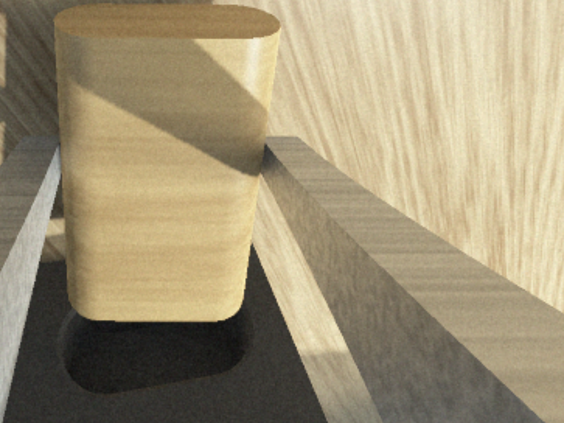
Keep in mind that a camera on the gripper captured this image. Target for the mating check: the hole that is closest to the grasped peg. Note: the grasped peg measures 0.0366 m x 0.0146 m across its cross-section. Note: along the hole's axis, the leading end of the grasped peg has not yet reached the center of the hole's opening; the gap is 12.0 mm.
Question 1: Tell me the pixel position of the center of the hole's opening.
(156, 332)
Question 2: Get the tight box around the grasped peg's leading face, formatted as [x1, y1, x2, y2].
[68, 259, 242, 321]
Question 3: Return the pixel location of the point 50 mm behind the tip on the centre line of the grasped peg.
(164, 78)
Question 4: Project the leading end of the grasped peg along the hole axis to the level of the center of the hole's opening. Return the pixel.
(153, 319)
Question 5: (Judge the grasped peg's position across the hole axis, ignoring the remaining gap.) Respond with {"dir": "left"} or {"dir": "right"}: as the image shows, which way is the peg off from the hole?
{"dir": "left"}
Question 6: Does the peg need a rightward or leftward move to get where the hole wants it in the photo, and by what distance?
Rightward, 0.8 mm
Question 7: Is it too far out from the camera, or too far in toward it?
Too far out from the camera, 2.8 mm.
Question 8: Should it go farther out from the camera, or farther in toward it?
Farther in toward the camera, 2.8 mm.
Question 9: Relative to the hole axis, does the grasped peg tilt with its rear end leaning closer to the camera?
No
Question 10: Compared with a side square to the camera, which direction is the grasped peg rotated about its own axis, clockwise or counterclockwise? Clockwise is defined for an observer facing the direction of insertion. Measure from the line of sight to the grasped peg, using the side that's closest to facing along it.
Counterclockwise
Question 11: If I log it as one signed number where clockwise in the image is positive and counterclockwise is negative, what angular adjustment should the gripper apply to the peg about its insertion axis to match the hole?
-9°
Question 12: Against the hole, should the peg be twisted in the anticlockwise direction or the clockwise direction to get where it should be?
anticlockwise
